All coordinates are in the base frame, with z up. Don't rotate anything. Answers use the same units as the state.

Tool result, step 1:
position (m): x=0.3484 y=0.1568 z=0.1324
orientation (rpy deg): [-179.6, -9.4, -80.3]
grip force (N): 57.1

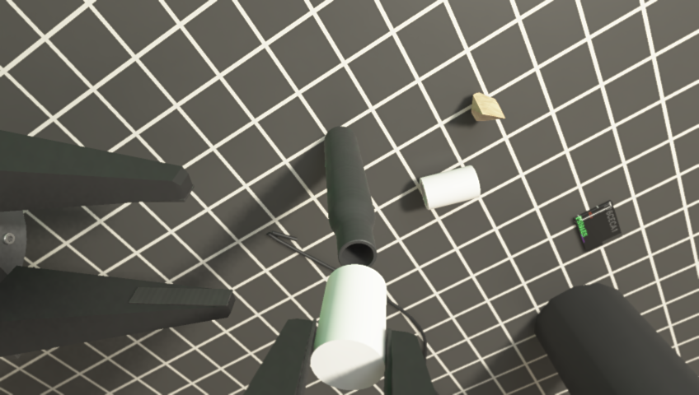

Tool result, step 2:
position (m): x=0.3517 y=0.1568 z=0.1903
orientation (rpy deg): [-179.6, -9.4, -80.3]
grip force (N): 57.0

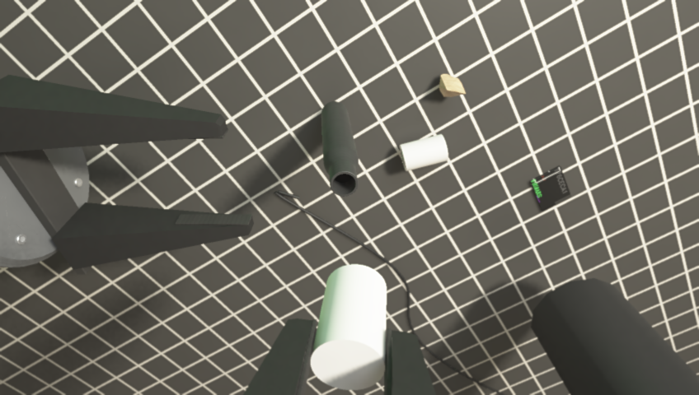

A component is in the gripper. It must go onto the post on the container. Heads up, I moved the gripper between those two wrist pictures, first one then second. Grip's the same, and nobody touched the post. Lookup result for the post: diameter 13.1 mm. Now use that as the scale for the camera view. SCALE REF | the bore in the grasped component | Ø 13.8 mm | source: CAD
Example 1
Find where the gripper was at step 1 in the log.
x=0.3484 y=0.1568 z=0.1324
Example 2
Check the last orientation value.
[-179.6, -9.4, -80.3]
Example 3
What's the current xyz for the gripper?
x=0.3517 y=0.1568 z=0.1903
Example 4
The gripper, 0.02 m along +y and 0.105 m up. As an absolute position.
x=0.3517 y=0.1768 z=0.2953
